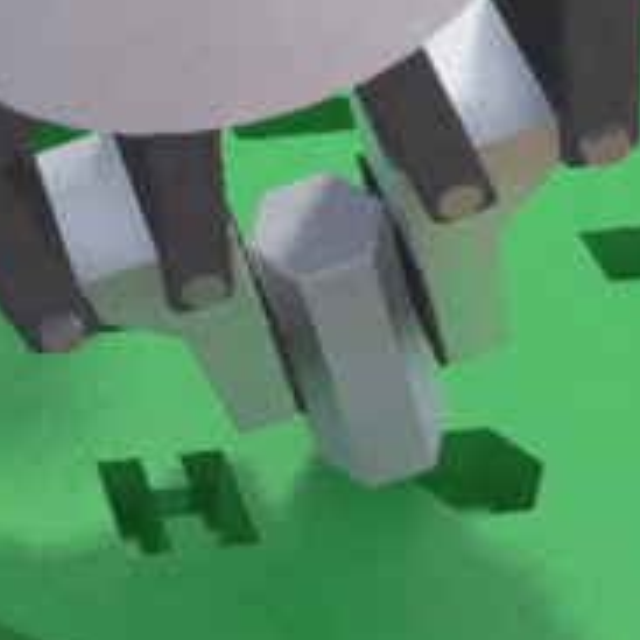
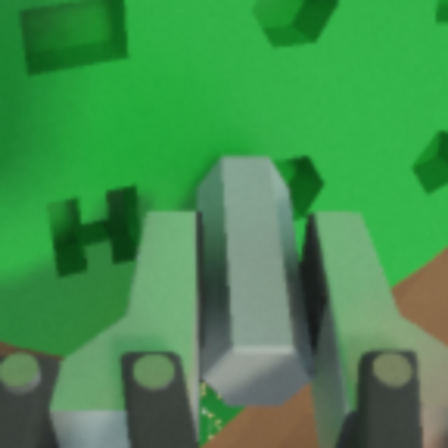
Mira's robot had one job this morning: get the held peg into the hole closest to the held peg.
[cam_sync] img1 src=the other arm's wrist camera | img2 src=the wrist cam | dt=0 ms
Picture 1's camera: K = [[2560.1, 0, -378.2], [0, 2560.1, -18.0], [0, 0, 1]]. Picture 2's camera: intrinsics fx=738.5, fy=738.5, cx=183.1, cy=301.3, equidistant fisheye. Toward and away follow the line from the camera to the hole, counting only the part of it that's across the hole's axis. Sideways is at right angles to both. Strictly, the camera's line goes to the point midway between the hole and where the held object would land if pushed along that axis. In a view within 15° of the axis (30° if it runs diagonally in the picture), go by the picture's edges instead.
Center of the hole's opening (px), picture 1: (477, 471)
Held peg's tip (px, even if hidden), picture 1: (382, 435)
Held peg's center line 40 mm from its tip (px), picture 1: (314, 224)
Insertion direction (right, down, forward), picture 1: [0.05, 0.84, 0.55]
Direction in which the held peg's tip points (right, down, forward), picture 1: [0.37, 0.67, 0.64]
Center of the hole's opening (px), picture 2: (286, 191)
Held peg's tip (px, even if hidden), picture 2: (242, 186)
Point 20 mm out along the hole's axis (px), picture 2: (340, 253)
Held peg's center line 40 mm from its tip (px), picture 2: (259, 379)
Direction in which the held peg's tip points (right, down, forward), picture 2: [0.00, -0.75, 0.66]
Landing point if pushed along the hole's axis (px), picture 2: (237, 179)
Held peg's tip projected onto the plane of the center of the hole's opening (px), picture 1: (380, 451)
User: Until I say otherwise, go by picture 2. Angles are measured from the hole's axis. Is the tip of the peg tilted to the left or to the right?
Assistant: The tip is tilted to the right.
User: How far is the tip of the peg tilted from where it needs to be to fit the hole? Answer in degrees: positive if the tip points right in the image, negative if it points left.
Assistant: +21°
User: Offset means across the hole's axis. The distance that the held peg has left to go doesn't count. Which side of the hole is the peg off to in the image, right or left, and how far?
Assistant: Left, 5.2 mm
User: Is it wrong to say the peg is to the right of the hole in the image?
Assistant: Yes
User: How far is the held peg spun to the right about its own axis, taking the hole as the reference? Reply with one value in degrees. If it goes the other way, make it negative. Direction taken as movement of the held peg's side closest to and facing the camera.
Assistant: 0
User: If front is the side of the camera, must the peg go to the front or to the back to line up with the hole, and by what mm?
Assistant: To the back, 9.5 mm.
